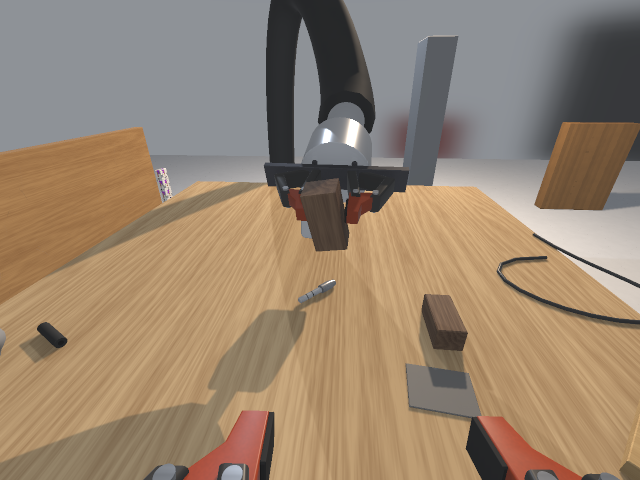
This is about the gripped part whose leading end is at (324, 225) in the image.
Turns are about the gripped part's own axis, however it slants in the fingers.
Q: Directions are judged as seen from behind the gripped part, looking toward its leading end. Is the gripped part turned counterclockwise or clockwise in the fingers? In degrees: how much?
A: clockwise, 11°
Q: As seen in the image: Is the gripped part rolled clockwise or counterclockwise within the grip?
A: counterclockwise
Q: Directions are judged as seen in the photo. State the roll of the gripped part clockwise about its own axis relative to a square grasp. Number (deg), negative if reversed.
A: -11
